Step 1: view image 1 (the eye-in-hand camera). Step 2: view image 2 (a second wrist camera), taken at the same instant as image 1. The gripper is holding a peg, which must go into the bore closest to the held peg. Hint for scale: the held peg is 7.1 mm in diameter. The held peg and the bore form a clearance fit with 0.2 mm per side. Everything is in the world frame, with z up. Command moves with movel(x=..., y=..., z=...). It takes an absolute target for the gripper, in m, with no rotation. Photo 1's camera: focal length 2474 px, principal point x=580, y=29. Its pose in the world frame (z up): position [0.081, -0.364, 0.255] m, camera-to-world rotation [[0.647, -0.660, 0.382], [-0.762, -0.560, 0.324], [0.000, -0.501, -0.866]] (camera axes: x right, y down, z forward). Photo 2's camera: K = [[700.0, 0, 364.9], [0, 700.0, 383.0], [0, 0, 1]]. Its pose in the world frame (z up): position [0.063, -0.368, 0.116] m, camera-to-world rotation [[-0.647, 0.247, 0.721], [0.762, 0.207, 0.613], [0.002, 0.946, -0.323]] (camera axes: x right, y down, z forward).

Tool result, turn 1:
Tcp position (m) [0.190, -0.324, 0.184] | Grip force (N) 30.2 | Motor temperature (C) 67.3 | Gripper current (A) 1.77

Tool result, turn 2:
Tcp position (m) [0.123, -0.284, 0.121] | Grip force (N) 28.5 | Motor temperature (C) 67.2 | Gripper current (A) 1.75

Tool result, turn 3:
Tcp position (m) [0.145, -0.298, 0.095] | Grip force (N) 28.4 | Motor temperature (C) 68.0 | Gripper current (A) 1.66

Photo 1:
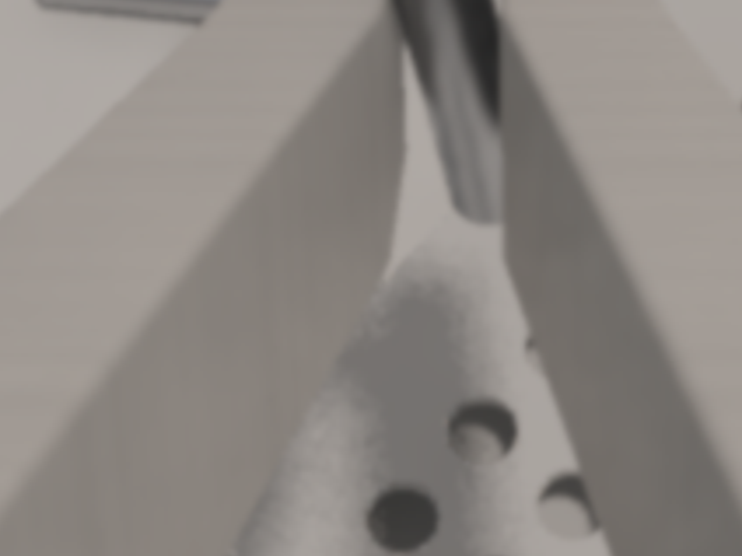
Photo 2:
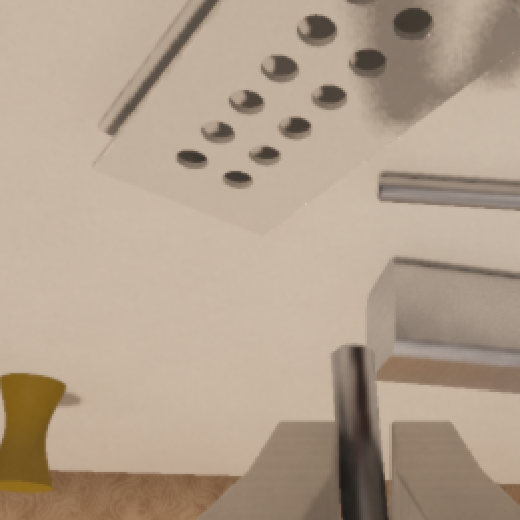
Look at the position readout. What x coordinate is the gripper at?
0.145

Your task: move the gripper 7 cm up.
movel(x=0.145, y=-0.298, z=0.165)

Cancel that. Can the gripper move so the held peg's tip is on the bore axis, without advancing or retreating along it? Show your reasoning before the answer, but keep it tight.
Now at [0.145, -0.298, 0.095]
Move by [0.000, 0.004, 0.000]
x: 0.145 + 0.000 = 0.145
y: -0.298 + 0.004 = -0.294
z: 0.095 + 0.000 = 0.095
Final answer: movel(x=0.145, y=-0.294, z=0.095)

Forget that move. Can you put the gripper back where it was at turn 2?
movel(x=0.123, y=-0.284, z=0.121)

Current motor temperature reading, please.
68.0 C
